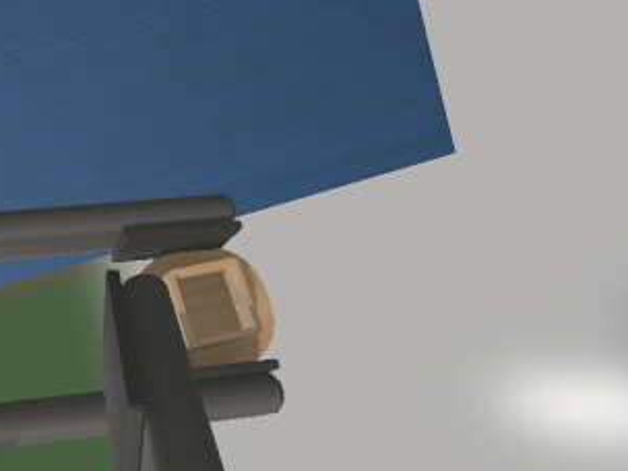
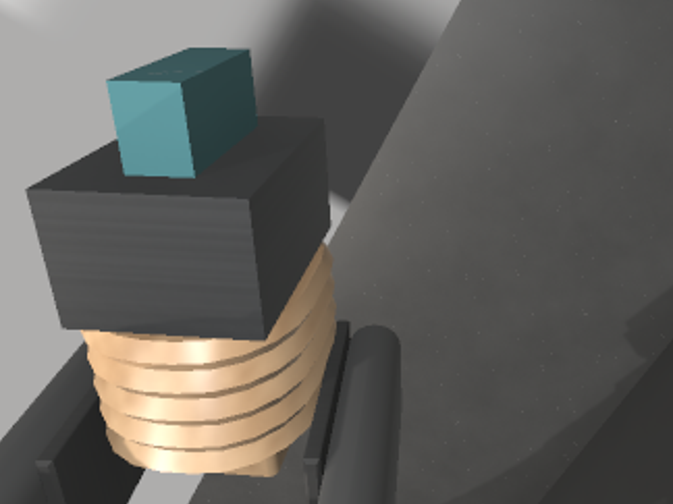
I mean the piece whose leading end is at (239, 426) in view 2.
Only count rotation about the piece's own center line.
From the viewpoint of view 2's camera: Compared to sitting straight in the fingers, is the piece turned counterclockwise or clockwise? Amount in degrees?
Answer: 6.0° clockwise
